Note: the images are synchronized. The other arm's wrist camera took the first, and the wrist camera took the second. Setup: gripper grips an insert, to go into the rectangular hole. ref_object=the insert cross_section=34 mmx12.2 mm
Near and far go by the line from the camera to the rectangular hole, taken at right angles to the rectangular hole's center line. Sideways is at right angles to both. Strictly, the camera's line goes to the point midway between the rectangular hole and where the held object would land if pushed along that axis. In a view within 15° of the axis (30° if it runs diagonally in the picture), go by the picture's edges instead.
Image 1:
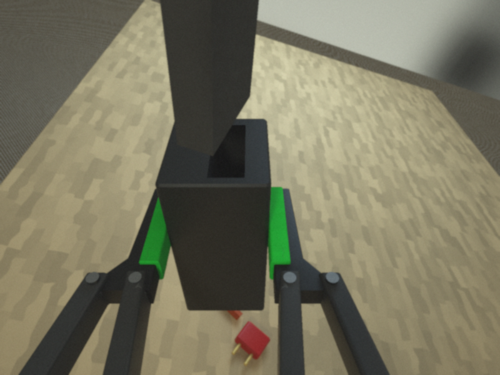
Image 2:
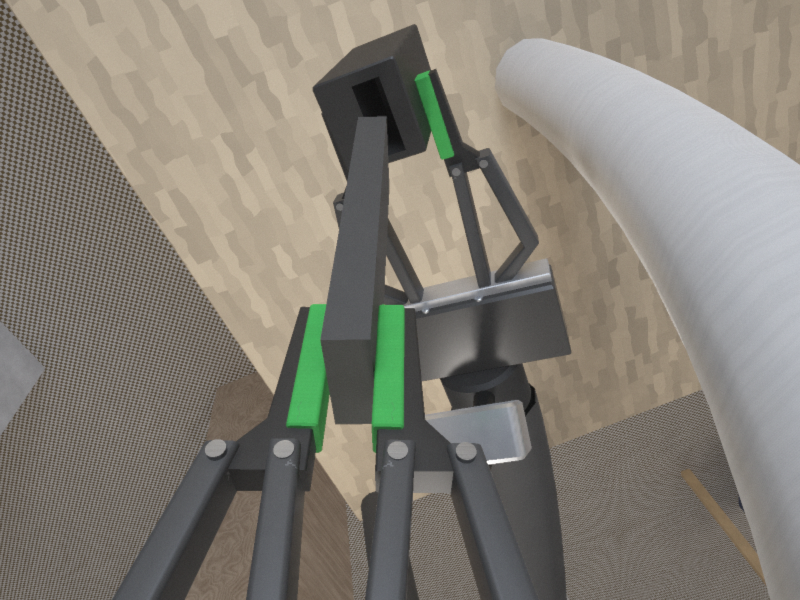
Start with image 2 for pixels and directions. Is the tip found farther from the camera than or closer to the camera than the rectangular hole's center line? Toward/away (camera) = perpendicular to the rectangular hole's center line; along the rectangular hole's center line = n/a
farther
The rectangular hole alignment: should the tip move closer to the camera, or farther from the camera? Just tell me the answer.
closer
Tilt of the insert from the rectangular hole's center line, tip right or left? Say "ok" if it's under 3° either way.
left
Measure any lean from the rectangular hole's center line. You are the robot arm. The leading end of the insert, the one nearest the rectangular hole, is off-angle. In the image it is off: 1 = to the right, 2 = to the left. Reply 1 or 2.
2
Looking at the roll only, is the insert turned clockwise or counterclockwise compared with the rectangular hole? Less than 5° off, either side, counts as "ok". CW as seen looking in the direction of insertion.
clockwise
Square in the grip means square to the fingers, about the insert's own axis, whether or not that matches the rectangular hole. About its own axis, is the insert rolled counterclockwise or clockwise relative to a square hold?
counterclockwise
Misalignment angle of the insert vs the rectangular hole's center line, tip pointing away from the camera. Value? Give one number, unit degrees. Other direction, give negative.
-2
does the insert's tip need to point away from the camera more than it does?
yes
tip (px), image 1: (216, 118)
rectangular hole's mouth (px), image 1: (228, 148)
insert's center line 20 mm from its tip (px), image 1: (216, 65)
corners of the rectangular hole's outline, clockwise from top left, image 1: (214, 124), (245, 124), (244, 177), (206, 177)
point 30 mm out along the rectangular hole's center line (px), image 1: (224, 77)
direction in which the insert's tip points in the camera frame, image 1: [-0.08, 0.63, 0.77]
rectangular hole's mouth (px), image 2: (379, 119)
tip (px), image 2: (374, 153)
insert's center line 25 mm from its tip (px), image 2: (371, 180)
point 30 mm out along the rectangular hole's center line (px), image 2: (367, 140)
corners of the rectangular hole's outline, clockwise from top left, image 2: (351, 86), (378, 76), (406, 149), (379, 158)
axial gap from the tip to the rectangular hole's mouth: 2.0 cm
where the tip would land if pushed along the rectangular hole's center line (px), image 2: (381, 139)
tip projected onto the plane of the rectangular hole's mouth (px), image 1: (220, 163)
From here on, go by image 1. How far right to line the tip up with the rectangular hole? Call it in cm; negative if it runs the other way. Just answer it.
0.3
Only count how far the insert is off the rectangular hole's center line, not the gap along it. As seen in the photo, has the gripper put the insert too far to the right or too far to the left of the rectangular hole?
It has put it too far to the left.
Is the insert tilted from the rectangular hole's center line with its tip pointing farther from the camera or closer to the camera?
farther
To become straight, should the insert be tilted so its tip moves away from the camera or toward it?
It should be tilted so its tip moves toward the camera.
